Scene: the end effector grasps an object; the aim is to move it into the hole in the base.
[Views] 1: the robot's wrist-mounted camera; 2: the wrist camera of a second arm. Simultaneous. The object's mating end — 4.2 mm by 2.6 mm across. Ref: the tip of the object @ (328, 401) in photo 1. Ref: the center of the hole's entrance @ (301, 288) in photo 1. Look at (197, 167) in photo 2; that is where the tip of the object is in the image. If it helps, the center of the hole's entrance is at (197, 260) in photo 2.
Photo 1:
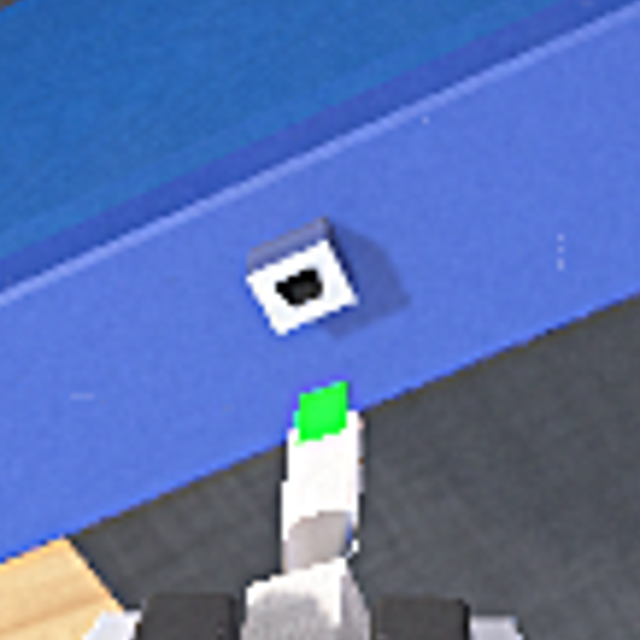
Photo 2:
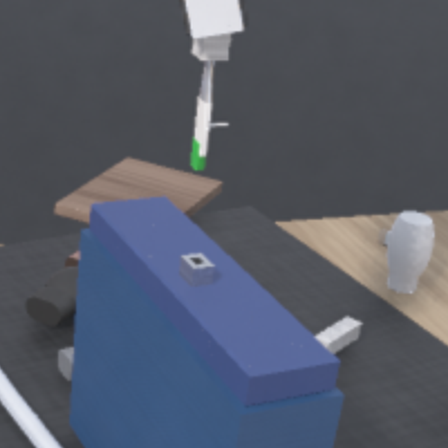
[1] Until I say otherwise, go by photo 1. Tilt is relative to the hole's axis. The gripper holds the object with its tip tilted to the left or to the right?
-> The tip is tilted to the right.
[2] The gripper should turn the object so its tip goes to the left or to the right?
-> So the tip goes to the left.
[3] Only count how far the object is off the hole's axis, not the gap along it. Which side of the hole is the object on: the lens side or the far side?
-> the lens side
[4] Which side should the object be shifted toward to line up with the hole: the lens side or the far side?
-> the far side
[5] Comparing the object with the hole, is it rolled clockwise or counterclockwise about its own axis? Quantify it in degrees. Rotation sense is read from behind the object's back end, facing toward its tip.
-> Hard to tell from this view: probably between 28 degrees clockwise and 5 degrees counterclockwise. A closer look or another angle would help.
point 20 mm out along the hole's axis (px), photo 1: (299, 396)
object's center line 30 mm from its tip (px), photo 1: (313, 610)
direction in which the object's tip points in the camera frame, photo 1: [0.03, -0.60, 0.80]
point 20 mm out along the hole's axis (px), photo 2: (205, 192)
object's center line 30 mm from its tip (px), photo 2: (209, 58)
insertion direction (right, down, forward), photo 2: [-0.09, 0.84, 0.53]
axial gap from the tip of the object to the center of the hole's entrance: 26 mm
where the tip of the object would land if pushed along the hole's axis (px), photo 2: (187, 256)
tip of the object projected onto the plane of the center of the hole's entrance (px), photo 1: (328, 261)
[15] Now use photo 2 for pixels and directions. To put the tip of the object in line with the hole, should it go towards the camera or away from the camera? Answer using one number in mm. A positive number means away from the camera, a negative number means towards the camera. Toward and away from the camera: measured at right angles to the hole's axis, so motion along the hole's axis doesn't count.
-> -2
